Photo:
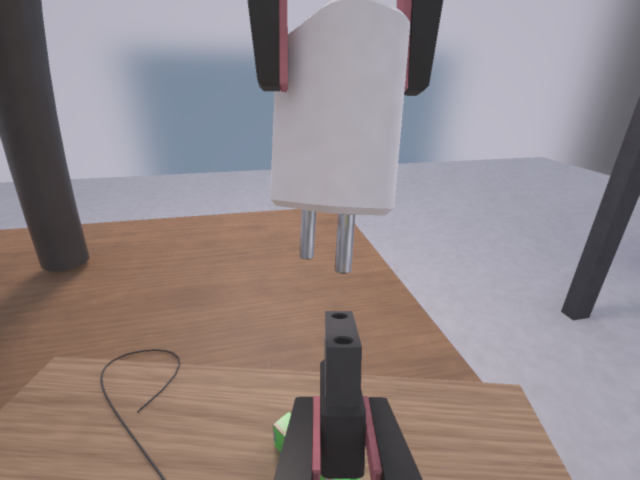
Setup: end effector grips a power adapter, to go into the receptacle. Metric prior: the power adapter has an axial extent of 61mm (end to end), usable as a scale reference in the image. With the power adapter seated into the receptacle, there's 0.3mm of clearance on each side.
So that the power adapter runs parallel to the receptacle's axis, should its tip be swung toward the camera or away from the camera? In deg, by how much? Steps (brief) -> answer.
If it were straight, the power adapter would be seen about 78° from end-on
It's seen about 78° from end-on
Its tail end leans 78 - 78 = 0°
=> 0°
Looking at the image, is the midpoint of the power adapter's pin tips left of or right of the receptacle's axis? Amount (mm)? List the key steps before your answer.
Tip at (323, 265), receptacle at (341, 326)
Gap along the axis ≈ 19.8 mm
Pushed straight in, it lands at (322, 332)
Its miss has a component of 18.6 px left
Scale that way ≈ 3.41 px/mm
Offset = 18.6 / 3.41 = 5.5 mm
=> left, 5.5 mm
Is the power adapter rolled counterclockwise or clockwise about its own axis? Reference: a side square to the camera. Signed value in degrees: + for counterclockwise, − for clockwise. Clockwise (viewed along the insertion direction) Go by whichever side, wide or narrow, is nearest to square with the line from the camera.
33
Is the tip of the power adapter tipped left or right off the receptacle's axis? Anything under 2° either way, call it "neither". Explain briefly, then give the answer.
Tip at (323, 265)
50 mm back along its center line: (334, 77)
If it were straight, that would be at (324, 76)
The difference has a component of 10.4 px right
At about 3.83 px/mm, that's 10.4 / 3.83 = 2.7 mm
Its tail end leans asin(2.7 / 50) = 3° that way, so its tip points left
=> left
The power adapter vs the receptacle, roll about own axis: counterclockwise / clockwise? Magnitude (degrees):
counterclockwise, 32°
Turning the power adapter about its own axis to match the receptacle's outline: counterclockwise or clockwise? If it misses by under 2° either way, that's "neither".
clockwise
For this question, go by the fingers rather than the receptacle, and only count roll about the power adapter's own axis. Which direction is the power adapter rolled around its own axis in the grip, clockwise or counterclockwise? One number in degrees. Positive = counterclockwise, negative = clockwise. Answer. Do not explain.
27
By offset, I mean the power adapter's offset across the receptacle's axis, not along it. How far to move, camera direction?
4.6 mm away from the camera.
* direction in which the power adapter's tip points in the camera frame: [-0.06, 0.99, 0.13]
